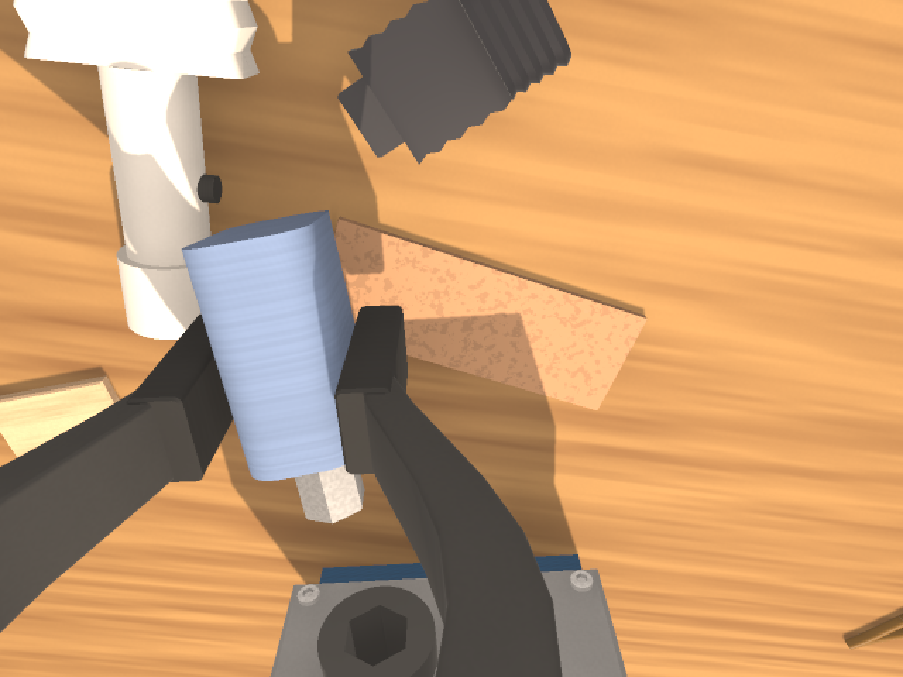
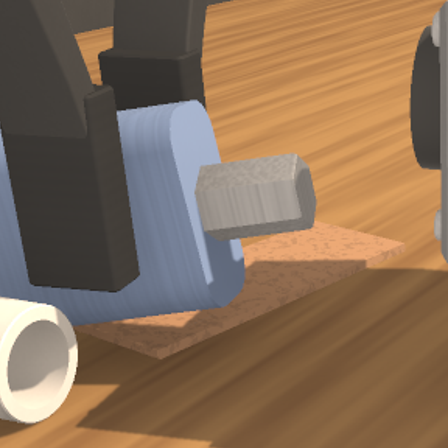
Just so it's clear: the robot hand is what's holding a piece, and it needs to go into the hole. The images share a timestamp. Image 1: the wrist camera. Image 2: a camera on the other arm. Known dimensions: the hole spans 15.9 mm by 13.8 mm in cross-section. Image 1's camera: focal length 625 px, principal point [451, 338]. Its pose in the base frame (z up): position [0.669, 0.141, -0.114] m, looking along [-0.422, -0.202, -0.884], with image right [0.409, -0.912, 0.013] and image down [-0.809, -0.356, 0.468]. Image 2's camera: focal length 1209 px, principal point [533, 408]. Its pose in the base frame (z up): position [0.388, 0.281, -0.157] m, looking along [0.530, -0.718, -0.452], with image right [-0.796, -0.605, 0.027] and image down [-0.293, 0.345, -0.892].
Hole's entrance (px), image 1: [376, 634]
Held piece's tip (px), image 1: [336, 506]
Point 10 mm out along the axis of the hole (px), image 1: [371, 604]
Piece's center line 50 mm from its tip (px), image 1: [283, 305]
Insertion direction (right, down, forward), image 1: [0.06, 0.88, 0.47]
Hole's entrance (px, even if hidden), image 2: [428, 98]
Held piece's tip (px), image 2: [305, 191]
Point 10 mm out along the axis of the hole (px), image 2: [378, 94]
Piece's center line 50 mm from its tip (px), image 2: [66, 223]
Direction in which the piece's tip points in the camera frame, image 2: [0.99, -0.11, -0.12]
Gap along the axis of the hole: 0.0229 m
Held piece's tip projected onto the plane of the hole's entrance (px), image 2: [418, 199]
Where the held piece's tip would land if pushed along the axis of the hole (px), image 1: [349, 574]
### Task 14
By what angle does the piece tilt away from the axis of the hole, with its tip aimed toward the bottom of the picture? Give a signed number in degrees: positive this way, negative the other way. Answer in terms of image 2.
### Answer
-12
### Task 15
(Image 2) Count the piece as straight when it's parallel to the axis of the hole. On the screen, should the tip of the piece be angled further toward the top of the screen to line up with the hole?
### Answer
No
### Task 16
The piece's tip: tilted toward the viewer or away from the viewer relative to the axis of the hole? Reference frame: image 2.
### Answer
Away
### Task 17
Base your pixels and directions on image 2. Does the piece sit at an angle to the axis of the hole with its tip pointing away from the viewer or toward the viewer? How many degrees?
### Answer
Away, 4°
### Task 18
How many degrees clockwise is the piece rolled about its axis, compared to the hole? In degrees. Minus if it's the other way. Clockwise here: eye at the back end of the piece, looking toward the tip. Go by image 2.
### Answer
-4
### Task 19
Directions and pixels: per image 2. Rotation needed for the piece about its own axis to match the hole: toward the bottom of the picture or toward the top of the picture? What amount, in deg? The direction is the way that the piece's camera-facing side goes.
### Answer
Down, 4°
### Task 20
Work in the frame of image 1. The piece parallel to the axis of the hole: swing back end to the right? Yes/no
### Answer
Yes
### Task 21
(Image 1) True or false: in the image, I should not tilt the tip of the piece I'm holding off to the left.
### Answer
False
